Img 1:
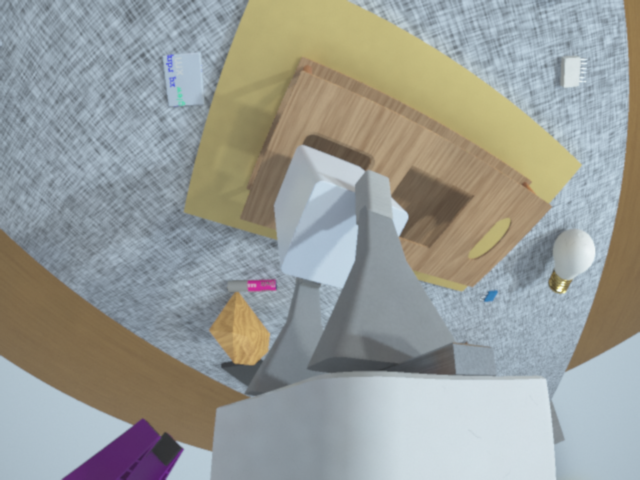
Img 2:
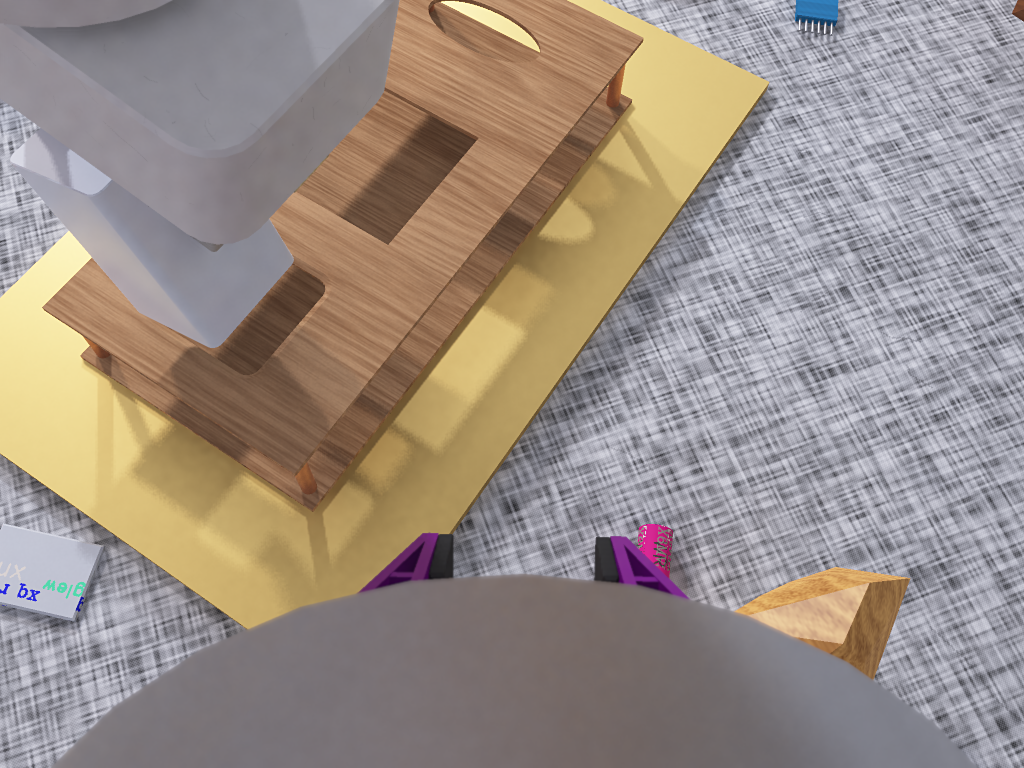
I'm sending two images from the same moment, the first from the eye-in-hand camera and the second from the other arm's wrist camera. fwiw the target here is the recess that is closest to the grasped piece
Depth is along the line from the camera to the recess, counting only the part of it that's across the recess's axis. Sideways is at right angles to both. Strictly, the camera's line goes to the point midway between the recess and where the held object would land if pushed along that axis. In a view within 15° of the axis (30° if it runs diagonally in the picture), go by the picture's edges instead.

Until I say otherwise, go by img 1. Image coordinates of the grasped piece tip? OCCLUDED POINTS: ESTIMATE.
[318, 188]
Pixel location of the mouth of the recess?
[326, 174]
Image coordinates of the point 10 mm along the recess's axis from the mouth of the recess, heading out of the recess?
[327, 185]
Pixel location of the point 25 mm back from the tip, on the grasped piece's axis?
[327, 206]
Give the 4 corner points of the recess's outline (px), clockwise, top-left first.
[308, 132], [374, 159], [341, 210], [280, 190]
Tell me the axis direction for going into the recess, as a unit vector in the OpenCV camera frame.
[-0.07, -0.68, 0.73]
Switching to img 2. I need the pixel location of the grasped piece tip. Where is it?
[215, 284]
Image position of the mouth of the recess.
[240, 299]
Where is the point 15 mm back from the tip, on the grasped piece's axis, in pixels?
[190, 249]
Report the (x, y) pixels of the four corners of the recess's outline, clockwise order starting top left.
[232, 225], [330, 284], [249, 378], [149, 314]
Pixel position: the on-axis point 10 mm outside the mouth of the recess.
[233, 282]
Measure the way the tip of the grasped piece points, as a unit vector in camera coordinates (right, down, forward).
[0.24, 0.56, 0.79]
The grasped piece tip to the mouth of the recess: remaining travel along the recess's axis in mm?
16.3 mm
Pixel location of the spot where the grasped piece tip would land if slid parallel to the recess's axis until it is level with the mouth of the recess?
[228, 312]
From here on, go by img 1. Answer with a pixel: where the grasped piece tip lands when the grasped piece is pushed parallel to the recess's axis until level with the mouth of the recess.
[317, 171]
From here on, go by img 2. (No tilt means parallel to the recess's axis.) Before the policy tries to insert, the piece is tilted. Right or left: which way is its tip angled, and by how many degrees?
Right, 9 degrees
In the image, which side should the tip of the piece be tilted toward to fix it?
Left
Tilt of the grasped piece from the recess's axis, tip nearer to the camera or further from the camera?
nearer
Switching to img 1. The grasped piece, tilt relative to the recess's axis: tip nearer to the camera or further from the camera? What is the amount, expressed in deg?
further, 16°
